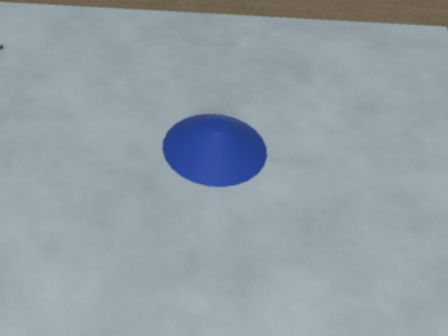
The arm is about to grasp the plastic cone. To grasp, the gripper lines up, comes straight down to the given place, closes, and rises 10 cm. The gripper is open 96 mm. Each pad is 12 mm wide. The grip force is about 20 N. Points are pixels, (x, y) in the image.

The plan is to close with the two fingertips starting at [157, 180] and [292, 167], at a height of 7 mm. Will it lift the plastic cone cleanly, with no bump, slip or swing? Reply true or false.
false
